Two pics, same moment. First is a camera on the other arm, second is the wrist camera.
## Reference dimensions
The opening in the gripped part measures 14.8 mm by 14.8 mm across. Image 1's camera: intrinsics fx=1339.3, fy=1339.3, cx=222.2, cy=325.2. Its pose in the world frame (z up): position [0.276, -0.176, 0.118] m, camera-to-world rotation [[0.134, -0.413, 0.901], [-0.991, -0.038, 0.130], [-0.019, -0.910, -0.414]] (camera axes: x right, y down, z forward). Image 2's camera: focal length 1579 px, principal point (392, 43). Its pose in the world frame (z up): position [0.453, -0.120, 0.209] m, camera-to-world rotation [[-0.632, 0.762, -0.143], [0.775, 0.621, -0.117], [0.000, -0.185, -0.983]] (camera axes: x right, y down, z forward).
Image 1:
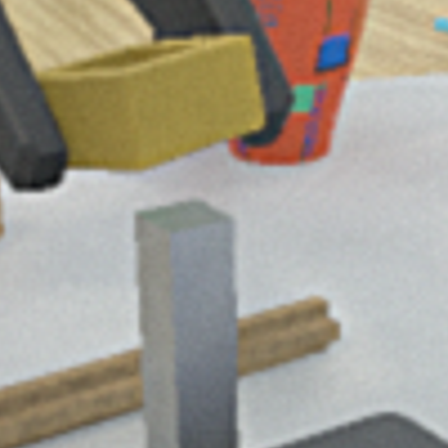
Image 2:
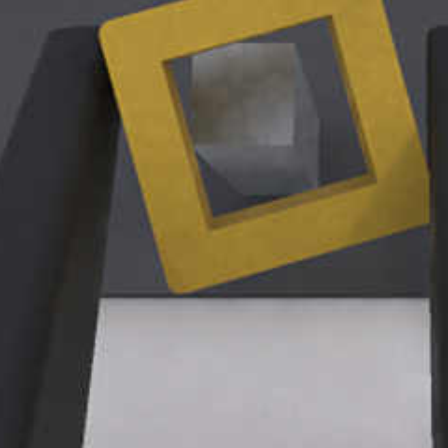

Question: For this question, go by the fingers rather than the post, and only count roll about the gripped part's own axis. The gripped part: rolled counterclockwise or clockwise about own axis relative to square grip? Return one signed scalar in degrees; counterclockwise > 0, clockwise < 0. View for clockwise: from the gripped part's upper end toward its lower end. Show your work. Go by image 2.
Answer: Across its lower end, its midline runs from (144, 152) to (393, 83)
Square in the fingers, that would run from (139, 118) to (397, 117)
So it's rolled about 15° counterclockwise
So: 15
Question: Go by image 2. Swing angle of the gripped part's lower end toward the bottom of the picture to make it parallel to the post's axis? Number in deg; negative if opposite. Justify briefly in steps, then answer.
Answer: Lower end at (269, 117)
10 mm back along its center line: (270, 121)
If it were straight, that would be at (260, 101)
The difference has a component of 19.9 px toward the bottom of the picture
At about 11.68 px/mm, that's 19.9 / 11.68 = 1.7 mm
Its upper end leans asin(1.7 / 10) = 10° that way, so its lower end points toward the top of the picture
So: 10
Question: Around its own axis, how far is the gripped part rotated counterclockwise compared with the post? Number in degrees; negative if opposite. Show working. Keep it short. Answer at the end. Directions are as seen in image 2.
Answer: Across its lower end, its midline runs from (144, 152) to (393, 83)
Matched to the post, that would run from (139, 117) to (397, 118)
So it's rolled about 16° counterclockwise
So: 16
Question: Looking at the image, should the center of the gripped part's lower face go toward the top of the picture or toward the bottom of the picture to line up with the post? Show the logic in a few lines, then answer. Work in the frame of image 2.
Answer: Lower end at (269, 117), post at (242, 94)
Gap along the axis ≈ 9.2 mm
Pushed straight on, it lands at (276, 130)
Its miss has a component of 36.9 px toward the bottom of the picture
Scale that way ≈ 10.22 px/mm
Offset = 36.9 / 10.22 = 3.6 mm
So: Up
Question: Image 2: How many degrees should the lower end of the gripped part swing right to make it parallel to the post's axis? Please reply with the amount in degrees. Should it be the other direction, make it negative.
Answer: 5
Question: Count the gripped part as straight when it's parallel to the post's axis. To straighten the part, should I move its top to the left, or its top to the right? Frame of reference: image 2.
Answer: Top to the left
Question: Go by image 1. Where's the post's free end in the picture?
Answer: (184, 215)
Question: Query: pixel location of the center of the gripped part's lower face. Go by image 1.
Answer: (146, 147)
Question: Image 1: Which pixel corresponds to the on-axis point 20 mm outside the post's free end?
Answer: (179, 68)
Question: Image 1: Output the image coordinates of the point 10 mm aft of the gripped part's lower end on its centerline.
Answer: (131, 73)
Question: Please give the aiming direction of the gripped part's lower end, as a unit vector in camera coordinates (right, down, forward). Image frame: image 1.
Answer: [0.18, 0.93, 0.31]
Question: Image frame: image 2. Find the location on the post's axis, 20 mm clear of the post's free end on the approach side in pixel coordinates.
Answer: (220, 57)
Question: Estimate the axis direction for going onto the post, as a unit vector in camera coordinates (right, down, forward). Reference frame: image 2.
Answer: [0.00, 0.18, 0.98]
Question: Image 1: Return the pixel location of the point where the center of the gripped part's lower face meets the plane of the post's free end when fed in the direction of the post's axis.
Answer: (149, 212)
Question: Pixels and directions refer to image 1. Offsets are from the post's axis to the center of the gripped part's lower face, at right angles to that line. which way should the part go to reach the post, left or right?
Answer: right
